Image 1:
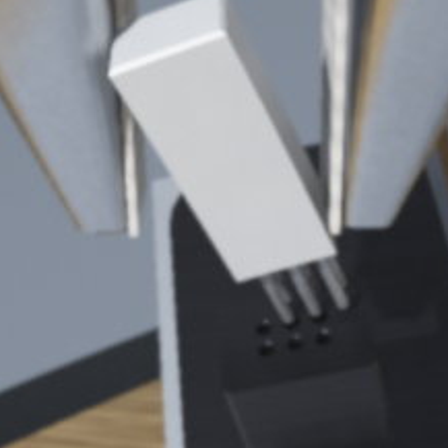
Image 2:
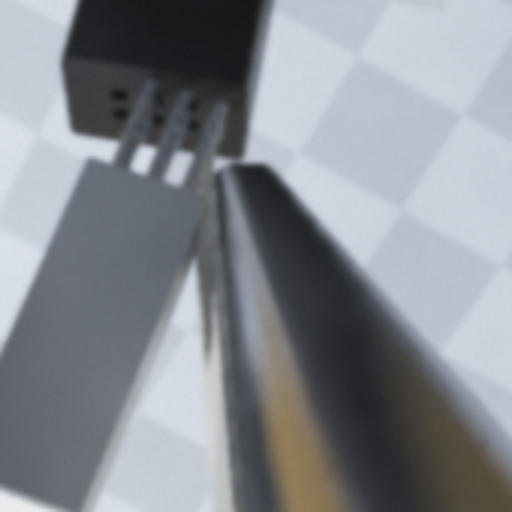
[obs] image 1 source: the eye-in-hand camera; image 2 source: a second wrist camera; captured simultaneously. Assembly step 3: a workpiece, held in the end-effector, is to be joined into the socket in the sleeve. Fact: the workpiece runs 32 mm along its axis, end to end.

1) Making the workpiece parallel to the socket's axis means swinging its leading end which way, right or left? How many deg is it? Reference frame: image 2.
Left, 9°

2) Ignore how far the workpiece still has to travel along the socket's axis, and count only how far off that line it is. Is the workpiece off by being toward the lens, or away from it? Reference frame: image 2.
Toward the lens, 3.0 mm.

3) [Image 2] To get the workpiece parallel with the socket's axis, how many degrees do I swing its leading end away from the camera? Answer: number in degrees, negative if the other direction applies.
1

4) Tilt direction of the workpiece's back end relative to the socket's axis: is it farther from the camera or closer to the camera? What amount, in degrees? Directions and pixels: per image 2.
Farther, 1°

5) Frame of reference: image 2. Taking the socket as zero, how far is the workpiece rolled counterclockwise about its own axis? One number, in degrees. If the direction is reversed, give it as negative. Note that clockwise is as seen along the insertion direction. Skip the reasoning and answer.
-3

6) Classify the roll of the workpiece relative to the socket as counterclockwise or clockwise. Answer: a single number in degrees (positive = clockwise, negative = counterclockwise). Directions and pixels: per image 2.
3
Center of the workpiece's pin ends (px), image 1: [315, 300]
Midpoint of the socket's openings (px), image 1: [293, 332]
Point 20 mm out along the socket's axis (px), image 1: [242, 165]
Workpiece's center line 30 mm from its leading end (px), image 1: [175, 45]
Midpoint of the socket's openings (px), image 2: [154, 110]
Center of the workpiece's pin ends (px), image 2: [185, 103]
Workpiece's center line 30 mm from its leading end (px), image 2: [24, 486]
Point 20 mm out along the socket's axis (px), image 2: [95, 362]
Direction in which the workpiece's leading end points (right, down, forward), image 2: [0.36, -0.79, 0.49]
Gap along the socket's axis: 0.6 mm
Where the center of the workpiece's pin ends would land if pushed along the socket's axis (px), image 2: [187, 96]
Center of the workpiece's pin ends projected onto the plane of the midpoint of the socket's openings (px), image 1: [316, 305]

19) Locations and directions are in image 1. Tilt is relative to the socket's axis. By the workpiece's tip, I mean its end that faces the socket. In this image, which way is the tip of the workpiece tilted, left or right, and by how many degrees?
Right, 9 degrees

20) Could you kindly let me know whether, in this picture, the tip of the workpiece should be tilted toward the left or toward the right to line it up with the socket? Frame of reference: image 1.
The tip should be tilted toward the left.

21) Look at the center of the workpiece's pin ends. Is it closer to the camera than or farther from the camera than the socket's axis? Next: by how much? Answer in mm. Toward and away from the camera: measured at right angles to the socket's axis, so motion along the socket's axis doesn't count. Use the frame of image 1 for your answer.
Farther, 2.5 mm

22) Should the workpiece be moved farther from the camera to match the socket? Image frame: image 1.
No
